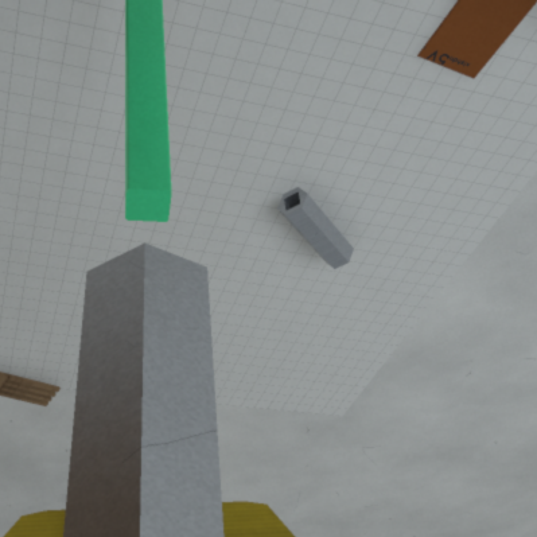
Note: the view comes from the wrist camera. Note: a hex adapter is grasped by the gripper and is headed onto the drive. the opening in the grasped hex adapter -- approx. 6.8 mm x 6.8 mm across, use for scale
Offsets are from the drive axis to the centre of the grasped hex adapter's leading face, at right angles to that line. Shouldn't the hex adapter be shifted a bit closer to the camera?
No
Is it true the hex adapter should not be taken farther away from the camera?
No
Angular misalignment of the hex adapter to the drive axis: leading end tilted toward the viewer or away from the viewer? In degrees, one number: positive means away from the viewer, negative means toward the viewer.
+7
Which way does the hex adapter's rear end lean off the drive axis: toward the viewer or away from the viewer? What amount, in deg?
Toward, 7°
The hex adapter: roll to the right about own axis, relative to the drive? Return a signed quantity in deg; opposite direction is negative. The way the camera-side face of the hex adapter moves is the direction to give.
-7
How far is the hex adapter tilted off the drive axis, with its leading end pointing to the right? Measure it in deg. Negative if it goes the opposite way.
+1
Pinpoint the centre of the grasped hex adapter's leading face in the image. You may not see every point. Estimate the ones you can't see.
[149, 292]
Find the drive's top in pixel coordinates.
[148, 205]
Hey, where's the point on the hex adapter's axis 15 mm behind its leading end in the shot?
[148, 406]
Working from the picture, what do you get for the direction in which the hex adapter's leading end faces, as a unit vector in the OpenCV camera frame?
[-0.06, -0.72, 0.69]
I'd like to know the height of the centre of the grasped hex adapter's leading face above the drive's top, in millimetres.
30.7 mm
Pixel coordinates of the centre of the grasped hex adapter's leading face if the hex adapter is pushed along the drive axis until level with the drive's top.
[145, 104]
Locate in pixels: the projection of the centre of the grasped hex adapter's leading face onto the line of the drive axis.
[152, 384]
